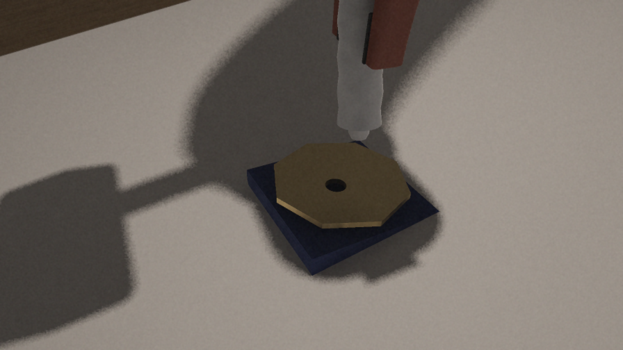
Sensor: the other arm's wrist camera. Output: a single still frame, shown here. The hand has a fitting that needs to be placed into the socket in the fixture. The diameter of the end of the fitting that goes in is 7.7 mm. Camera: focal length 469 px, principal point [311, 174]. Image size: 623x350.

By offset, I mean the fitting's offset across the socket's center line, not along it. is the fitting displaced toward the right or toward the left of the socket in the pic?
toward the right
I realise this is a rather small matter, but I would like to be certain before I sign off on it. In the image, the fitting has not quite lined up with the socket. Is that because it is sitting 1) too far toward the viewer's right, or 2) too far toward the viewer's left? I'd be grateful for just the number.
1
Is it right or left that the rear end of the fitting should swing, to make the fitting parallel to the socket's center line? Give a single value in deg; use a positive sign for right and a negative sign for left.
5
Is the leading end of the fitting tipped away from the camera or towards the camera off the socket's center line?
Towards
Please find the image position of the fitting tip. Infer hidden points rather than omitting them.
[358, 137]
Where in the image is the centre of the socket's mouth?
[335, 185]
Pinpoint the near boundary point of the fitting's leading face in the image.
[358, 140]
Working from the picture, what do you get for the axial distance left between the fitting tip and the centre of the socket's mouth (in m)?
0.023 m
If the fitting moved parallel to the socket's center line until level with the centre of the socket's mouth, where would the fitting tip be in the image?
[352, 186]
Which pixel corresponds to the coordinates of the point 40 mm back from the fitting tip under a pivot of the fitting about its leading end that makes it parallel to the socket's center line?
[372, 31]
